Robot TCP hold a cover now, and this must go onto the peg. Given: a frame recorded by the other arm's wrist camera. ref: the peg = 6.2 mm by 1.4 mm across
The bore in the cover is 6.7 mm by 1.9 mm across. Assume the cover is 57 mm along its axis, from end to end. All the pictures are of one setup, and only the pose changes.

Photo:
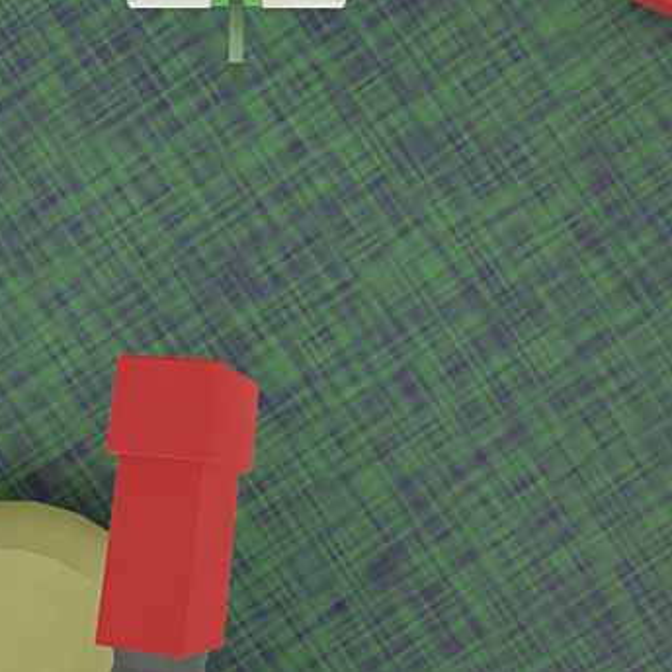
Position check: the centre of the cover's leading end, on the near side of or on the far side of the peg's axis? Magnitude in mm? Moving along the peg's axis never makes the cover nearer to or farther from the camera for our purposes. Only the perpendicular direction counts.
far side, 0.5 mm
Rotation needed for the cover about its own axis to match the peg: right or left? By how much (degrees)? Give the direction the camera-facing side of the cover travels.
right, 16°
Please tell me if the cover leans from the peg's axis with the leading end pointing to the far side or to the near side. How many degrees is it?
0°

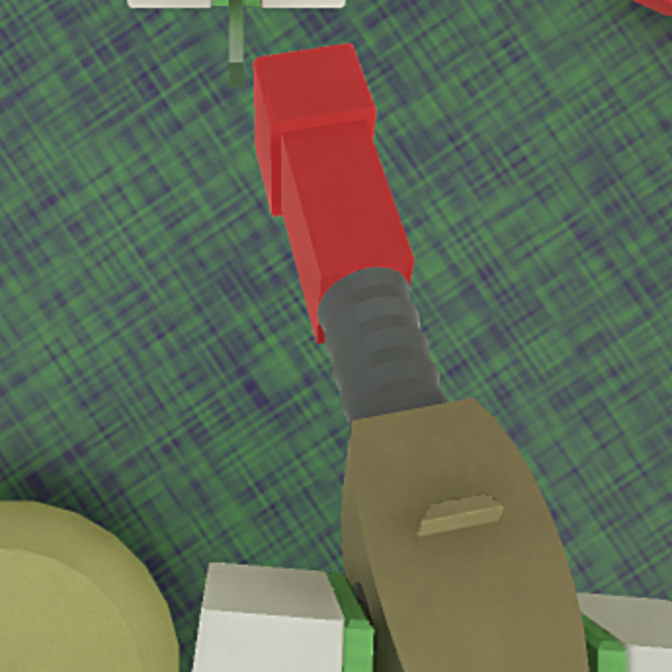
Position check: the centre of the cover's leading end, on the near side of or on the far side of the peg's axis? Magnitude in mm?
near side, 3.6 mm
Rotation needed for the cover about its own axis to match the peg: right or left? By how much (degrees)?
0°
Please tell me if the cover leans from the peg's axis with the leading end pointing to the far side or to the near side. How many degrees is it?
far side, 19°

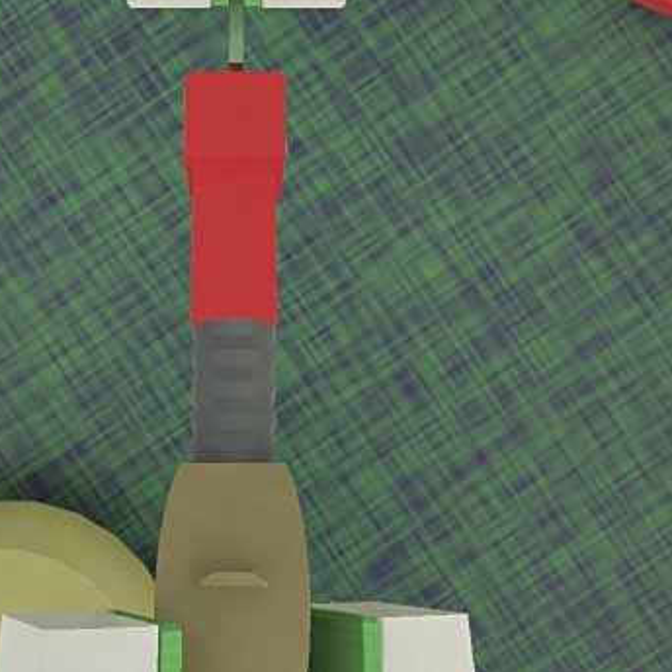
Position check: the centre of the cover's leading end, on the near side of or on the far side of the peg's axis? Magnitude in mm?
near side, 0.2 mm
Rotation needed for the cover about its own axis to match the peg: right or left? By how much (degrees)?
0°
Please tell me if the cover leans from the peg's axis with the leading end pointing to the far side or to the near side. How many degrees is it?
0°

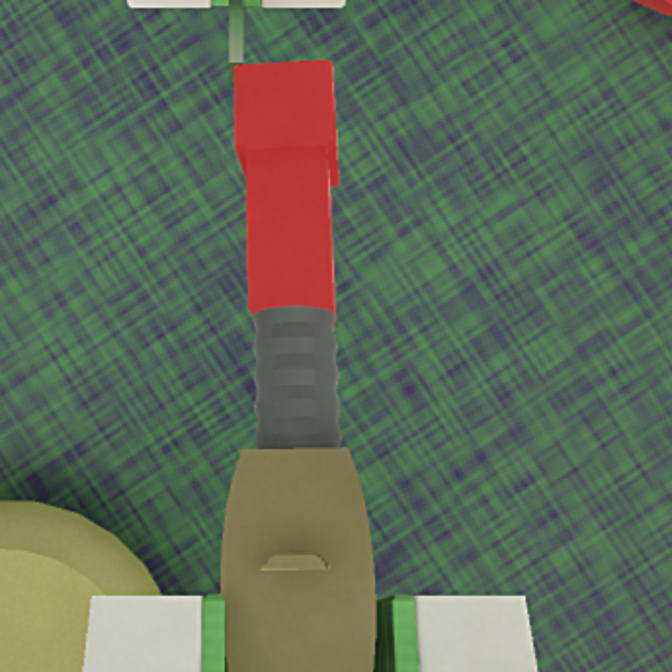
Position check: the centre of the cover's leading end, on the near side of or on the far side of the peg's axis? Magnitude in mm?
far side, 0.3 mm
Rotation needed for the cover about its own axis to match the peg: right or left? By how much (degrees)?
right, 7°
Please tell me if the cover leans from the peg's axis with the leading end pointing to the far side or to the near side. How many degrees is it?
0°

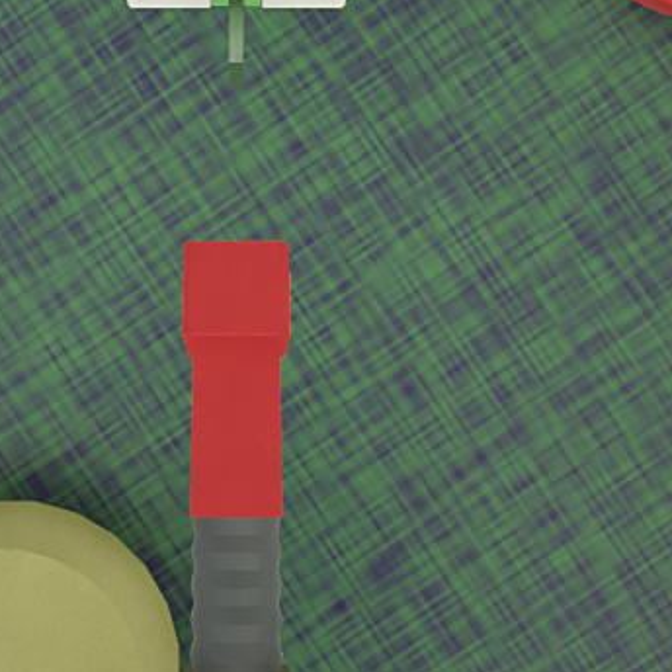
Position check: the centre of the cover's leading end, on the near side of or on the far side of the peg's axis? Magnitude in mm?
0.0 mm
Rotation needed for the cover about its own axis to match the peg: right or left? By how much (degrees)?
0°
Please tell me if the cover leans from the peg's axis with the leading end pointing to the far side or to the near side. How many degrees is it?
0°
